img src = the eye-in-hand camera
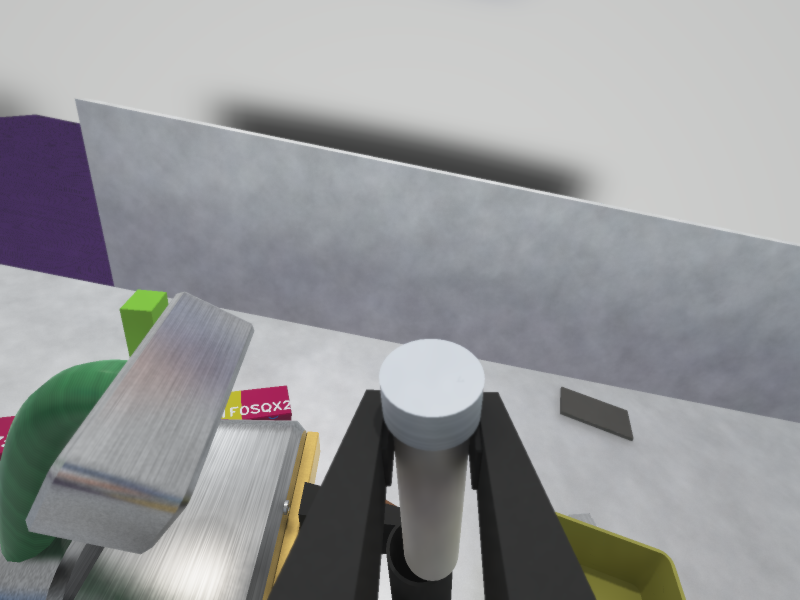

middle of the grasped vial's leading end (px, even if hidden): [431, 550]
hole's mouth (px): [419, 548]
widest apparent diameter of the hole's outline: 64 px
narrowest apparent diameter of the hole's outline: 60 px
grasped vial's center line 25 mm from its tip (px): [431, 514]
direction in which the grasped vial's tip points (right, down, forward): [0.05, 0.81, 0.58]
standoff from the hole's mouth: 0.7 mm
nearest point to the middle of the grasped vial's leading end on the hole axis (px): [419, 547]
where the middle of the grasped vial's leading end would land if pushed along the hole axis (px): [431, 551]

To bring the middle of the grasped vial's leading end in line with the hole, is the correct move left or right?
left

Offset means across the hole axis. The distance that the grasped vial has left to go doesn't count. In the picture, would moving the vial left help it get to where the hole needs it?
Yes

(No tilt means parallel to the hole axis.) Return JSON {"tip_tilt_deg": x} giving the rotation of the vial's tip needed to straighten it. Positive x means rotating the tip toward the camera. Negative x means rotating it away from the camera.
{"tip_tilt_deg": 4}

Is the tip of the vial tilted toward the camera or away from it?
away

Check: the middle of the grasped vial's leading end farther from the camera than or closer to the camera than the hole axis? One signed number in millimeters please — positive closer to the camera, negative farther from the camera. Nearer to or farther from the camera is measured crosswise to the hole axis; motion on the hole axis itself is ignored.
+1.0

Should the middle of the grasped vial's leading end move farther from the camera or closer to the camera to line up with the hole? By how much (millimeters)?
1.0 mm farther
